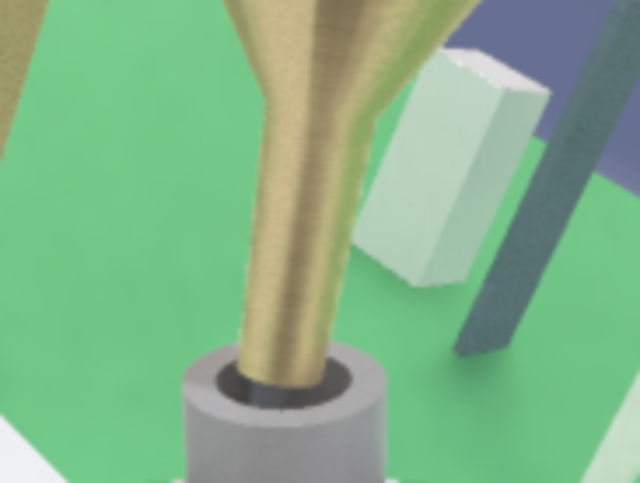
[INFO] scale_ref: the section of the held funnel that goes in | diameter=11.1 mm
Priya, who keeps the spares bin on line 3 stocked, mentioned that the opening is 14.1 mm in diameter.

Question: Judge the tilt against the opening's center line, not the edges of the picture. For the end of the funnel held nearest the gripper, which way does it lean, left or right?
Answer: right

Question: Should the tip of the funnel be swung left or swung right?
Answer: It should be swung right.

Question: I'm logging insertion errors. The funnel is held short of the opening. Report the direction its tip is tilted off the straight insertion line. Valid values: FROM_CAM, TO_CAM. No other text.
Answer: TO_CAM
